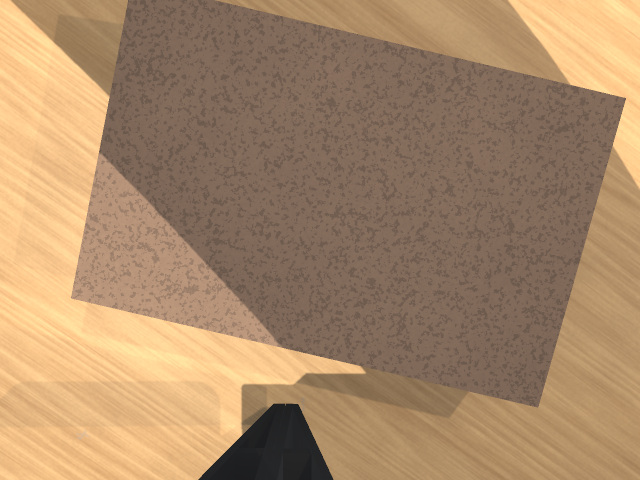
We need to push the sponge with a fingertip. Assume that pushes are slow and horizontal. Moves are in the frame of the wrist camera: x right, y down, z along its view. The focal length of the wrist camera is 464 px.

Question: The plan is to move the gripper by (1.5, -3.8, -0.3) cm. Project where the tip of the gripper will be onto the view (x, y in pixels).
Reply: (348, 272)

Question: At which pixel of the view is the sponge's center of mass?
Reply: (339, 200)

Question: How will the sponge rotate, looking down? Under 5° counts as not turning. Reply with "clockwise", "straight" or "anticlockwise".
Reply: anticlockwise
